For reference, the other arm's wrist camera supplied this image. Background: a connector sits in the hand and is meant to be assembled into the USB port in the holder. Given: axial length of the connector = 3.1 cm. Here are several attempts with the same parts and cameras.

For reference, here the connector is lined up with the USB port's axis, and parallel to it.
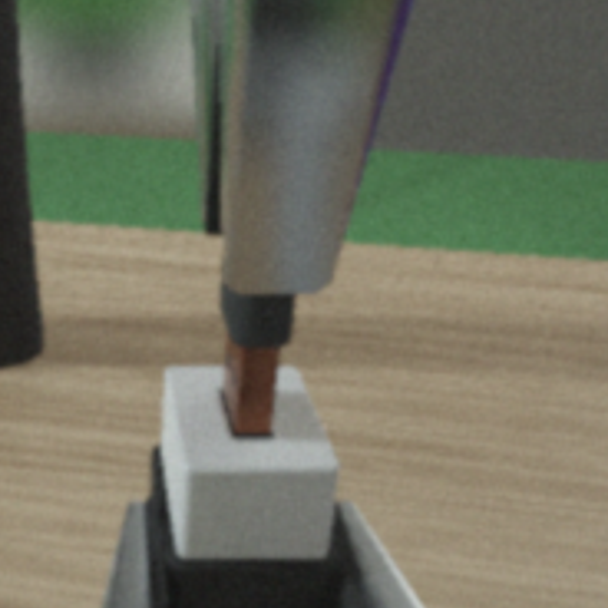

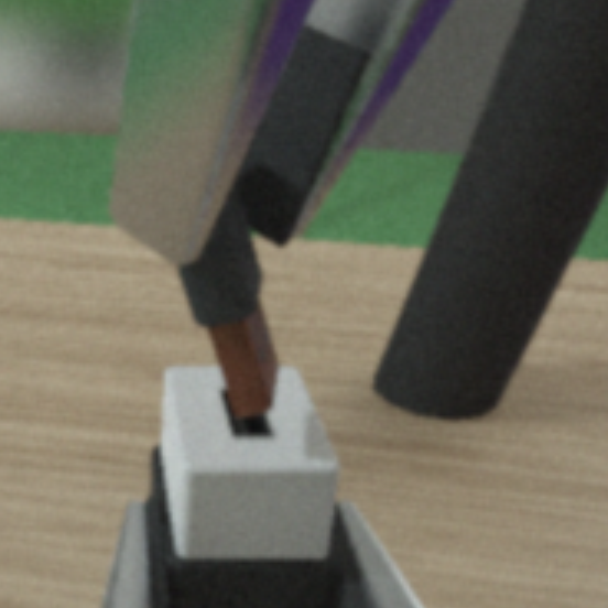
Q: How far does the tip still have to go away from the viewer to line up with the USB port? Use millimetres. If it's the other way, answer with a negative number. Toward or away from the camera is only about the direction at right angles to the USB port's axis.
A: 4.4

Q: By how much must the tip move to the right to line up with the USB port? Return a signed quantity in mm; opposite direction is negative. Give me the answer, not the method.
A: -1.4

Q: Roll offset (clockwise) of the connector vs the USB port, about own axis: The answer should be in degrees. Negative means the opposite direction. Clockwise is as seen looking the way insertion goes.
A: 14

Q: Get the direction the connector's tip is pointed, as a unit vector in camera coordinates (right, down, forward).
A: [0.33, 0.88, 0.34]

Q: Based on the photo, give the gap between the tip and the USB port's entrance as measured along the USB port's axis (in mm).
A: 5.6 mm

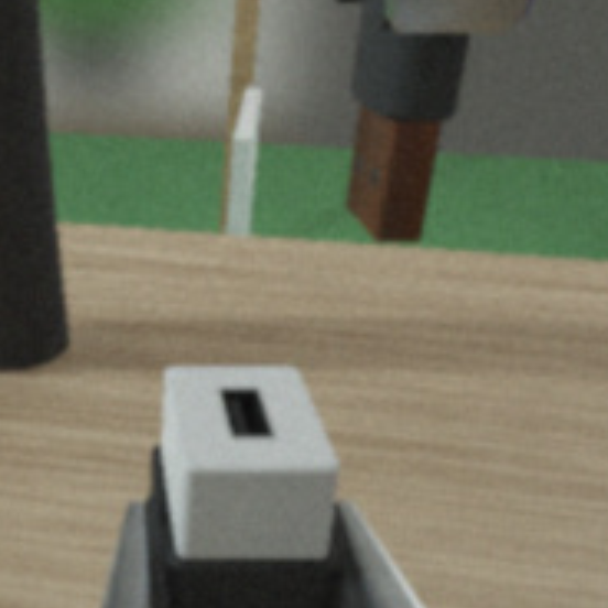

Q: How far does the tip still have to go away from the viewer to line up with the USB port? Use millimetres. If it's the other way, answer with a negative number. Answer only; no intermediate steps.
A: 8.7

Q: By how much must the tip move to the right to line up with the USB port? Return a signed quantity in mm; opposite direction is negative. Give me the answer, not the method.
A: -12.4

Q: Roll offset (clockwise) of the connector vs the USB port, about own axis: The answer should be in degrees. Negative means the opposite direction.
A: 0

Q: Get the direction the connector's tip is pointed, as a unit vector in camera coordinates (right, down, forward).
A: [-0.02, 0.90, 0.43]

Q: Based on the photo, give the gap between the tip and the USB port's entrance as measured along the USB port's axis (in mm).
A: 29.1 mm

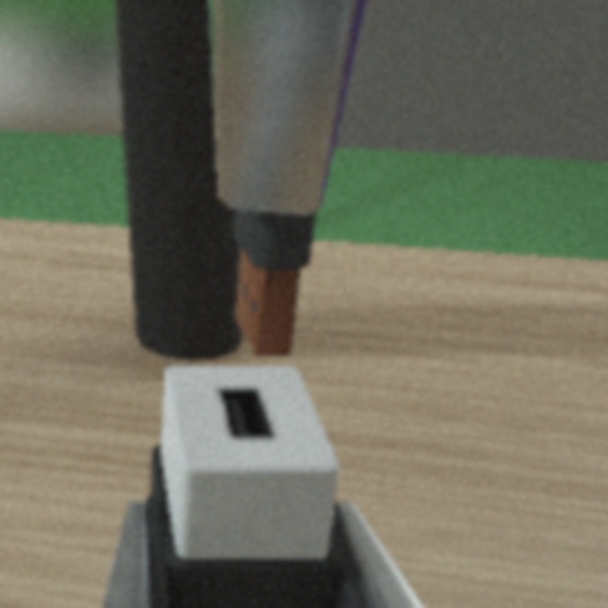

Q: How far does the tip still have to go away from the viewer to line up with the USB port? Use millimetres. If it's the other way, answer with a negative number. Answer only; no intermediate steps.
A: -8.3

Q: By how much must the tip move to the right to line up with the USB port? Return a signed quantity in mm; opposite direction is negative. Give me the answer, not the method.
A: -1.2

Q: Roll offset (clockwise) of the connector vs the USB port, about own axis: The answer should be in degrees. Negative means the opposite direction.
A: -4

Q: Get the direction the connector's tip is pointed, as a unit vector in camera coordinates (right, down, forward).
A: [0.00, 0.89, 0.45]

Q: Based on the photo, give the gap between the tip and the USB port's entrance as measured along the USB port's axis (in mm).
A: 6.8 mm

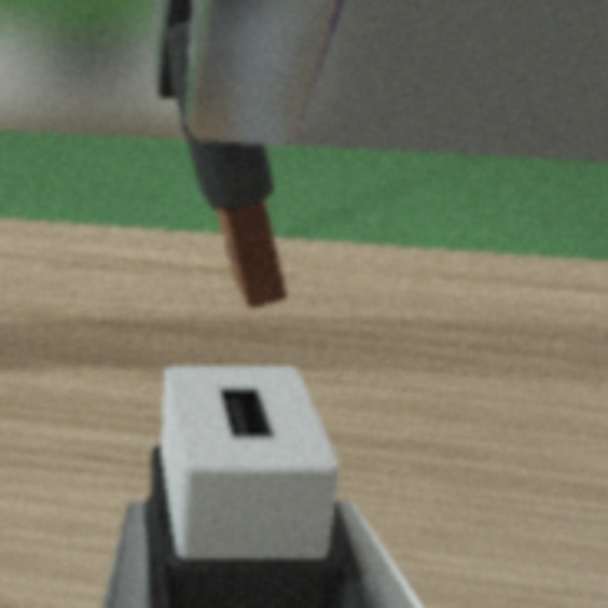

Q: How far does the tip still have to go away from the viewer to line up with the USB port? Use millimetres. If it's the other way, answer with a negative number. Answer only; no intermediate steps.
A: 1.8

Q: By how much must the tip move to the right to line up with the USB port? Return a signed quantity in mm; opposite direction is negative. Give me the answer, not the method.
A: -0.4

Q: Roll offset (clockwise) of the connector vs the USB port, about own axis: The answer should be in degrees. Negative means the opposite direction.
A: -1

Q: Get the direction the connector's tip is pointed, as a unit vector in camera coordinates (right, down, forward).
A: [0.29, 0.90, 0.34]

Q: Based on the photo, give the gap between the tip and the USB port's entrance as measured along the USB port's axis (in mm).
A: 17.6 mm

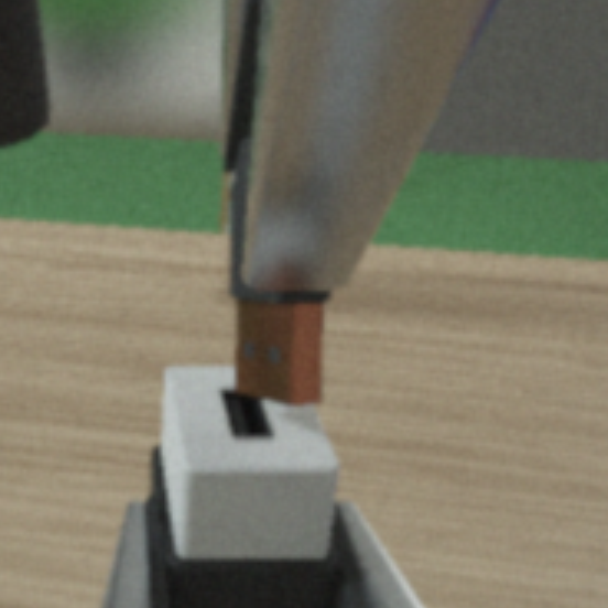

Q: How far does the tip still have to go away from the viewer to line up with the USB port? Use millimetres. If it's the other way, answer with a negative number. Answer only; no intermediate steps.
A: 3.8

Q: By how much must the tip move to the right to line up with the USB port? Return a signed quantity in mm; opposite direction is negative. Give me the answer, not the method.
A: -3.6

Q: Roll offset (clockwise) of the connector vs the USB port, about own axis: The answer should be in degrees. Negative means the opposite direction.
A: -23

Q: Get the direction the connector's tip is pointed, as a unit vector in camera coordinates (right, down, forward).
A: [0.01, 0.99, 0.12]

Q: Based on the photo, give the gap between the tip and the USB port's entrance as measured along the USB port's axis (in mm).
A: 4.5 mm

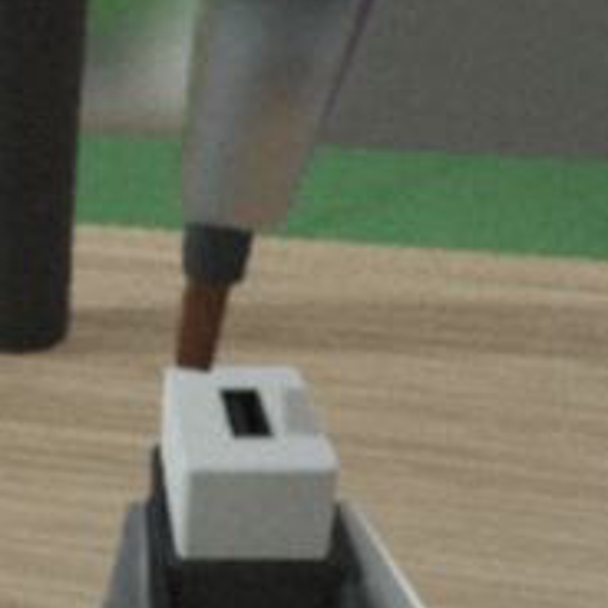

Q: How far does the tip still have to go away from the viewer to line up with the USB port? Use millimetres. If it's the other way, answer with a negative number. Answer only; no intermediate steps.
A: -0.8

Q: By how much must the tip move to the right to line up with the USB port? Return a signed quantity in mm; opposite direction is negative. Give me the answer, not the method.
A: 7.1

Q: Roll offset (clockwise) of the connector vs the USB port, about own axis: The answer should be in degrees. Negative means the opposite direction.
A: 6

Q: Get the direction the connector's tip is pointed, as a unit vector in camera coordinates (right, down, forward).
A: [-0.13, 0.86, 0.49]

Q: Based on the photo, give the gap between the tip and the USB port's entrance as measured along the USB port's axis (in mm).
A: 8.1 mm

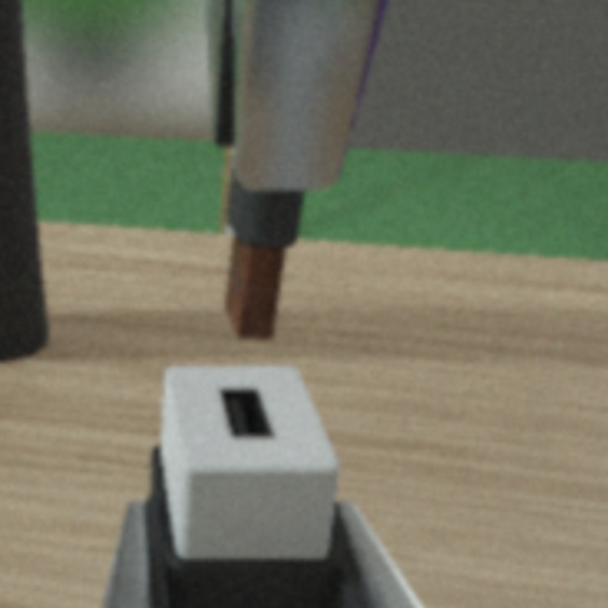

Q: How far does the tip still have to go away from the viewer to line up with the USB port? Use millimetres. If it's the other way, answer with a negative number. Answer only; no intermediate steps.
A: -7.1

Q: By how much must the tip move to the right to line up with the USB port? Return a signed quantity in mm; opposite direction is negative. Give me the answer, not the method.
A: 0.8

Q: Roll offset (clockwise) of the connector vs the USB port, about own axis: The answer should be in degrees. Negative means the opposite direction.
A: 0

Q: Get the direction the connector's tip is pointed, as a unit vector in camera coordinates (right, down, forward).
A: [-0.06, 0.93, 0.37]

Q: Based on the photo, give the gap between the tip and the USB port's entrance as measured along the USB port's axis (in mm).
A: 9.1 mm
